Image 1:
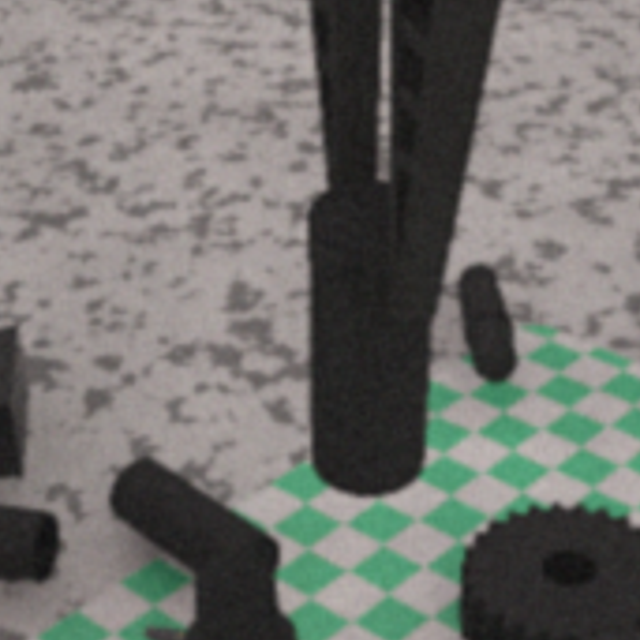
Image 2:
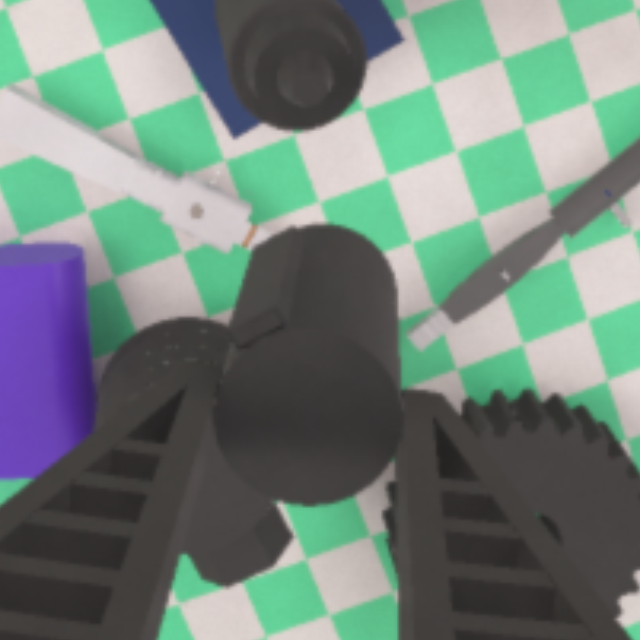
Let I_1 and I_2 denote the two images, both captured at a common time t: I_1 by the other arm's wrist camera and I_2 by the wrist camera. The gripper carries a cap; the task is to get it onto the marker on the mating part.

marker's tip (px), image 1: (230, 539)
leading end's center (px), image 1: (367, 459)
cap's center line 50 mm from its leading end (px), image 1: (372, 219)
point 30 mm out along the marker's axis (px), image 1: (216, 391)
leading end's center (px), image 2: (323, 295)
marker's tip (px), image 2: (309, 88)
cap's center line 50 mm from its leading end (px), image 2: (308, 416)
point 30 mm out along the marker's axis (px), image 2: (330, 129)
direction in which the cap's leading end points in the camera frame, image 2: [0.03, -0.19, 0.98]
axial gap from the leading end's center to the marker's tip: 6.0 mm
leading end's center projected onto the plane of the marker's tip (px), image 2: (319, 282)
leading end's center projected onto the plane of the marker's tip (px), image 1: (368, 486)

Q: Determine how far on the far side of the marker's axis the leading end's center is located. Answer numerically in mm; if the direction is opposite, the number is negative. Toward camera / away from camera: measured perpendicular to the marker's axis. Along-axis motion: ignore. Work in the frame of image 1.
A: 12.7

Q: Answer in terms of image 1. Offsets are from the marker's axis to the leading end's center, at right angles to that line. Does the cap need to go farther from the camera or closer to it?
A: Closer to the camera, by 12.7 mm.

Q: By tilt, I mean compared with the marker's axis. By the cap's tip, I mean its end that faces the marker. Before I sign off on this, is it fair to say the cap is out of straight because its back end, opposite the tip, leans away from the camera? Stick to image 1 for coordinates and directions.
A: No

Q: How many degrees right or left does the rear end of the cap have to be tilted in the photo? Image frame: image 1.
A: 1.7° left.

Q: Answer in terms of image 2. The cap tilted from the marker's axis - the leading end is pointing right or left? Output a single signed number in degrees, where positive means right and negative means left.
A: 6.9

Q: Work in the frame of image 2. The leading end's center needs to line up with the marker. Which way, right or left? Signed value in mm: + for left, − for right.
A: 1.3

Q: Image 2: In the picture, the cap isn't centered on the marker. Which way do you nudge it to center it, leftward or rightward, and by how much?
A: Leftward, 1.3 mm
